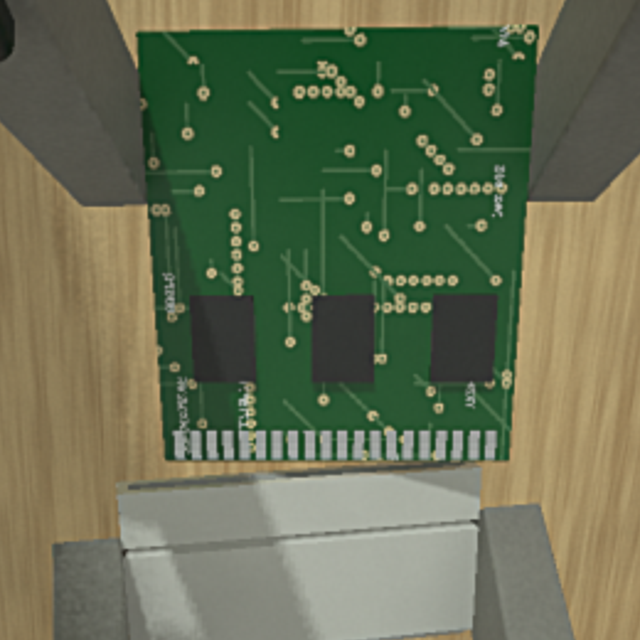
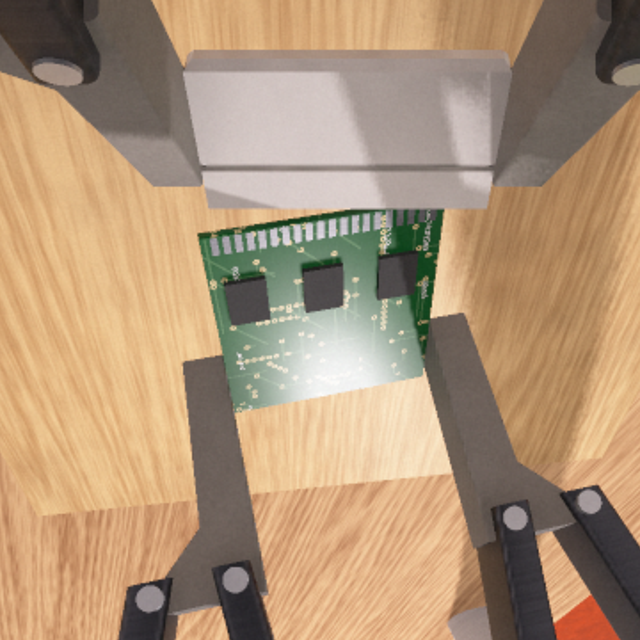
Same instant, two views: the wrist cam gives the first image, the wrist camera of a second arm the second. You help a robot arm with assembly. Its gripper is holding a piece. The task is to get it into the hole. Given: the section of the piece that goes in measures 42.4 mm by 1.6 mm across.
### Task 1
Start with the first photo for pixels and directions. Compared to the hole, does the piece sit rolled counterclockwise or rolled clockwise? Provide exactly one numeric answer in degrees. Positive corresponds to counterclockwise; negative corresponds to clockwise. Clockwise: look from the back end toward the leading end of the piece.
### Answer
-14
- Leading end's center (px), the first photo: (335, 460)
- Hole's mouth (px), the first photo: (302, 474)
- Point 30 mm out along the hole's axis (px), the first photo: (298, 222)
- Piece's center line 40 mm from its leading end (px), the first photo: (336, 105)
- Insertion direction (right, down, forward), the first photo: [0.01, 0.93, 0.37]
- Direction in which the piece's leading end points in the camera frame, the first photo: [0.01, 0.93, 0.37]
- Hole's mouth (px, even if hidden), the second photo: (347, 199)
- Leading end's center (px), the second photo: (324, 215)
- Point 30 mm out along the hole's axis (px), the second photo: (347, 325)
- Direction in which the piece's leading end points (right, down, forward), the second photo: [0.00, -0.59, -0.80]
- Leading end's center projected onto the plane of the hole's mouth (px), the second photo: (323, 205)
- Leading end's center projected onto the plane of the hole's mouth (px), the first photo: (335, 476)

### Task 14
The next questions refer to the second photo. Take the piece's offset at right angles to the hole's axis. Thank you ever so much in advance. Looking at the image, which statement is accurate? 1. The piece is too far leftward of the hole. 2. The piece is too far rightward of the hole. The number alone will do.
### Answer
1

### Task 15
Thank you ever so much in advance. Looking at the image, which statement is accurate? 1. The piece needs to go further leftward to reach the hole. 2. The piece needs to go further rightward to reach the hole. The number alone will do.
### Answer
2
